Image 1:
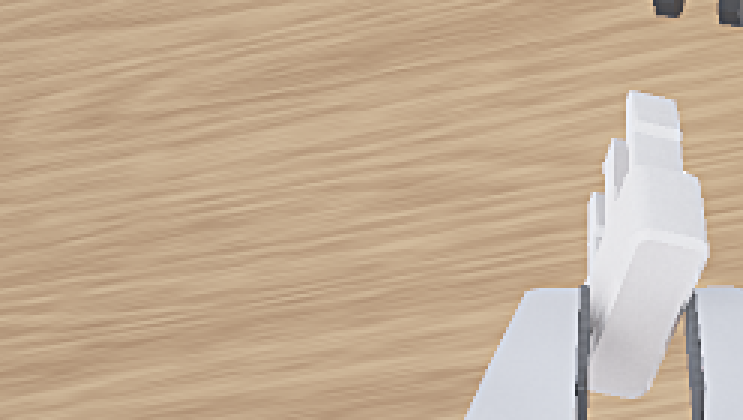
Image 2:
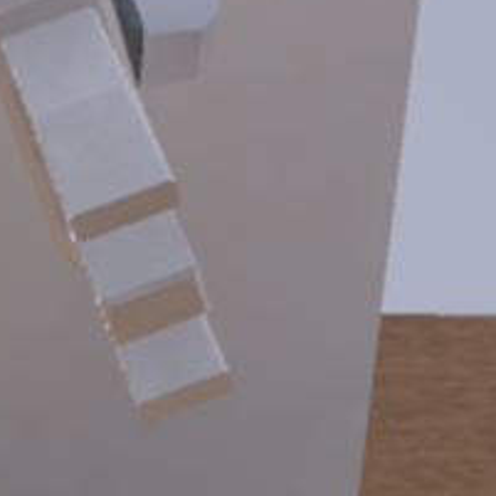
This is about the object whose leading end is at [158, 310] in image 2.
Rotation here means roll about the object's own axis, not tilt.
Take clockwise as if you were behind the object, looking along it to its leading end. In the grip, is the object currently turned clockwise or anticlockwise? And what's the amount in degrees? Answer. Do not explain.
17° clockwise
